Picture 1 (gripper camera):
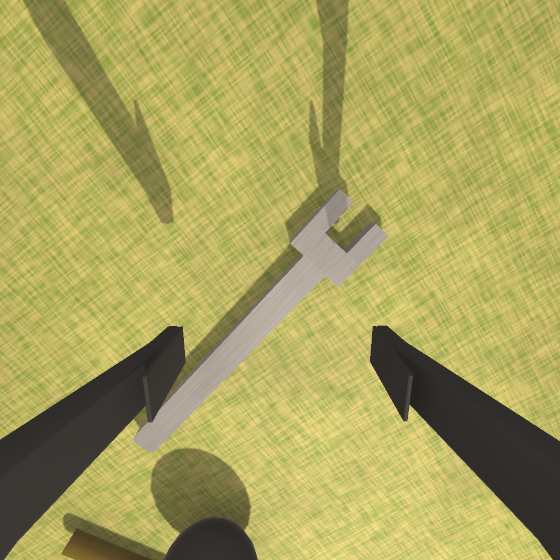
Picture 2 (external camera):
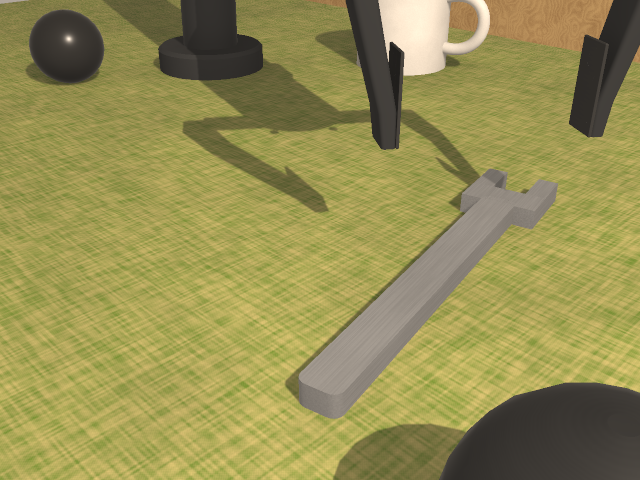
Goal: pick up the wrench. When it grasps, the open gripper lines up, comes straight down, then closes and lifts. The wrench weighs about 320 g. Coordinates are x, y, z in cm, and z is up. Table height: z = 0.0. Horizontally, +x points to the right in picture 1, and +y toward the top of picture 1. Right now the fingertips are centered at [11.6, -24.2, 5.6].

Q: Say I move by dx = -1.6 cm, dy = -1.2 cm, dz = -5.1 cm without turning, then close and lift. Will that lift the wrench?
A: Yes
